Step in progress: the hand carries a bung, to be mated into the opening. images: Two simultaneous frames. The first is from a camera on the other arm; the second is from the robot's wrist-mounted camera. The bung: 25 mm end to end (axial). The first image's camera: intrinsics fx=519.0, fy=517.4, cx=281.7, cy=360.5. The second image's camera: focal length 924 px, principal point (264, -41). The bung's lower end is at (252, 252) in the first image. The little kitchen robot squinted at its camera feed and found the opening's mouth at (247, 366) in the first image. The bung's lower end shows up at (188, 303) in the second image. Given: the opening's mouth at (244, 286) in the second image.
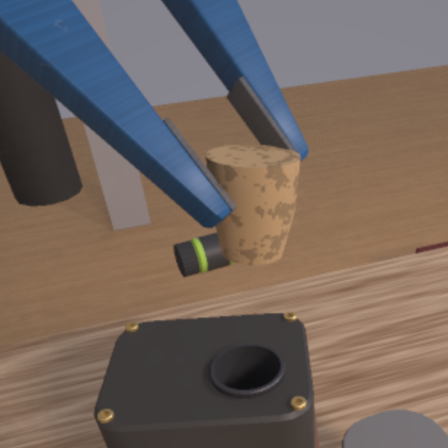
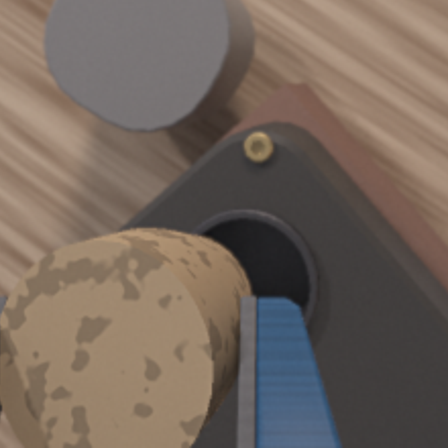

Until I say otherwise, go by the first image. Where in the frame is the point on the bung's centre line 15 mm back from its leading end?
(253, 197)
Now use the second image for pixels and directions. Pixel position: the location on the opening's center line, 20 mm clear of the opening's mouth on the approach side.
(224, 315)
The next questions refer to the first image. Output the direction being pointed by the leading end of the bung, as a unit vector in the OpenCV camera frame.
[-0.04, 0.82, 0.57]
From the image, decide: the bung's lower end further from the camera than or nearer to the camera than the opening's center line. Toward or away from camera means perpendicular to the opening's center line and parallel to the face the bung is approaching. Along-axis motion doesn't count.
Nearer
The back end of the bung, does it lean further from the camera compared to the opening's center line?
Yes
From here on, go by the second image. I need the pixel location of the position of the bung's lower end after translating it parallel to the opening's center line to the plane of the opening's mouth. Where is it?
(243, 240)
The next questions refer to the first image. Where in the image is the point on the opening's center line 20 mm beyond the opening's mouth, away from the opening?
(241, 319)
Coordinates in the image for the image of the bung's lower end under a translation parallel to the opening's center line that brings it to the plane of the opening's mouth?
(264, 375)
